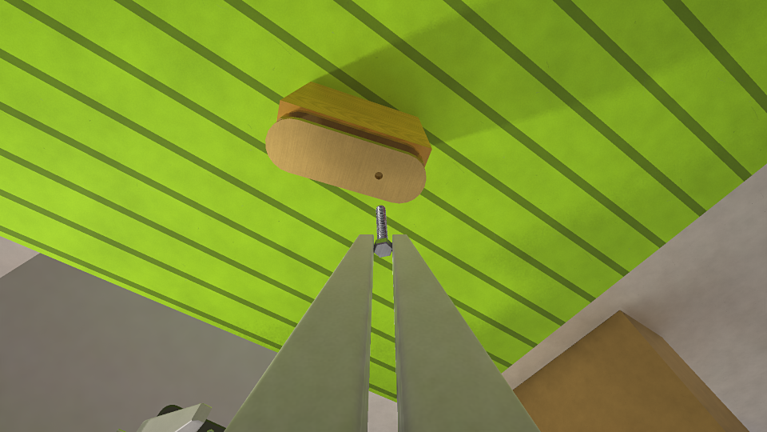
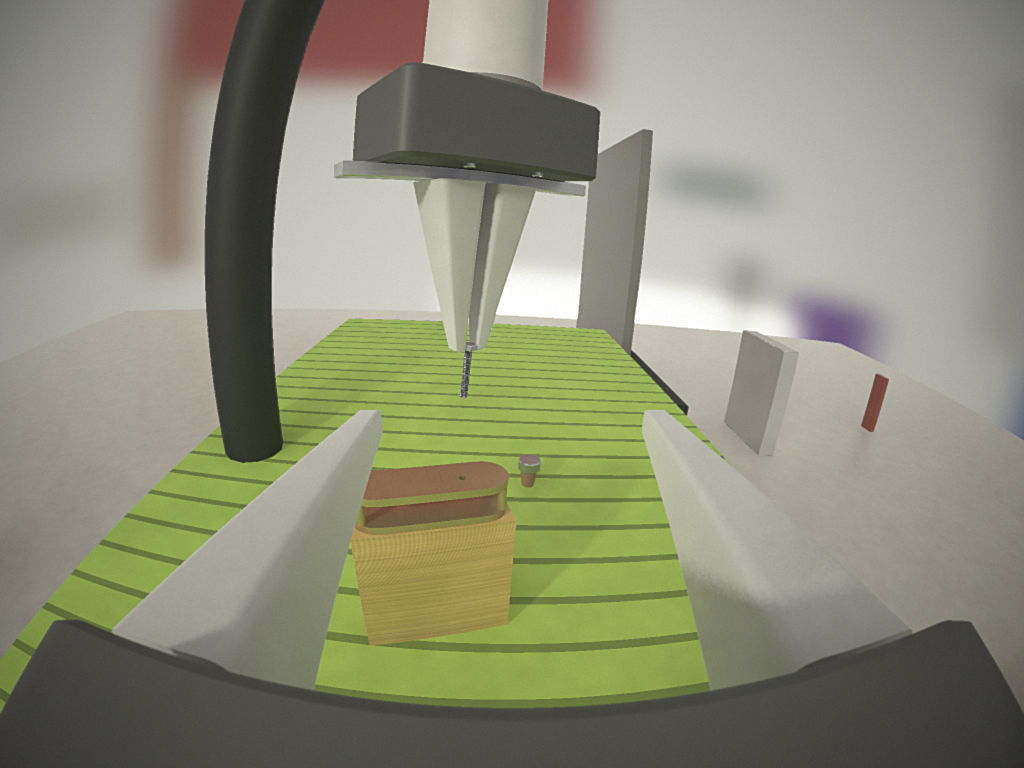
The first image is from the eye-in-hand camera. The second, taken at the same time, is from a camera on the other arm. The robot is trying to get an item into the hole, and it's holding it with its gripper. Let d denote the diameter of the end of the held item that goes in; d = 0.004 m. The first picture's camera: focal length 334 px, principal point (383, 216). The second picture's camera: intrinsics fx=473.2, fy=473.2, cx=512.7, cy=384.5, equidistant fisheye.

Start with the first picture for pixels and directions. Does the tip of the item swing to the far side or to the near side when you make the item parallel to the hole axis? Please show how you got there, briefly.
Tip at (380, 208)
20 mm back along its center line: (382, 237)
If it were straight, that would be at (380, 234)
The difference has a component of 3.3 px to the far side
At about 2.38 px/mm, that's 3.3 / 2.38 = 1.4 mm
Its rear end leans asin(1.4 / 20) = 4° that way, so its tip points to the near side
So: Far side

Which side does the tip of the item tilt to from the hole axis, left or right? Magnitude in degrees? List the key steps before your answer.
Tip at (380, 208)
20 mm back along its center line: (382, 237)
If it were straight, that would be at (380, 234)
The difference has a component of 2.2 px right
At about 2.78 px/mm, that's 2.2 / 2.78 = 0.8 mm
Its rear end leans asin(0.8 / 20) = 2° that way, so its tip points left
So: Left, 2 degrees

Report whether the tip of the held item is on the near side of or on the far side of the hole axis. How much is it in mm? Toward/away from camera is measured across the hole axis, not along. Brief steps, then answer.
The first picture: tip at (380, 208), hole at (378, 175)
The second picture: tip at (463, 396), hole at (462, 477)
Let g be the gap along the axis, d the offset away from the first picture's camera, and s the offset to the right in the first picture
s ≈ 1.3 mm
In the first picture it looks 13.5 mm out along the axis: 0.36 g + 0.93 d - 0.01 s = 13.5
In the second picture it looks 39.6 mm out along the axis: 0.85 g - 0.45 d + 0.26 s = 39.6
Solving: g = 44.7 mm, d = -2.8 mm
So: Near side, 2.8 mm

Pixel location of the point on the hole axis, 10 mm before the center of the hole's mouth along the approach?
(378, 183)

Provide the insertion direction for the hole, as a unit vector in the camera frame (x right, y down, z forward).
[0.00, -0.47, 0.88]

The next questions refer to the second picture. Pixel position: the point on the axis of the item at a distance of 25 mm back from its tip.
(468, 348)

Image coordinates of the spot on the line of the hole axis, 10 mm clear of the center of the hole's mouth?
(462, 461)

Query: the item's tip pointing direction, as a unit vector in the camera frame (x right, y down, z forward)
[-0.13, 0.92, 0.37]

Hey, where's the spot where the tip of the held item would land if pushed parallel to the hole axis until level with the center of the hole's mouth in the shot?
(461, 474)

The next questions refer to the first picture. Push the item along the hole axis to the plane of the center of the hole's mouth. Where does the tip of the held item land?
(381, 170)
